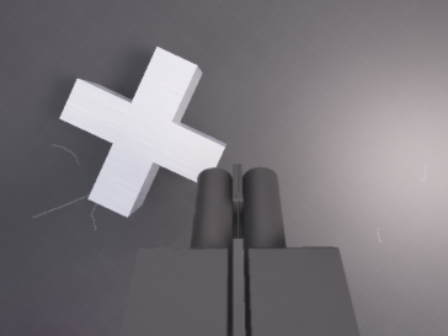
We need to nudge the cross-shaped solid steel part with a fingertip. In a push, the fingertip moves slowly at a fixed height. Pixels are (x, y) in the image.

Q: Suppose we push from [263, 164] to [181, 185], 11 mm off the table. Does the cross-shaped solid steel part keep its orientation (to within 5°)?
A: No.

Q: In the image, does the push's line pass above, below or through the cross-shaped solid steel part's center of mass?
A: Below it

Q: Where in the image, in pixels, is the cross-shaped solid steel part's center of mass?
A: [148, 132]
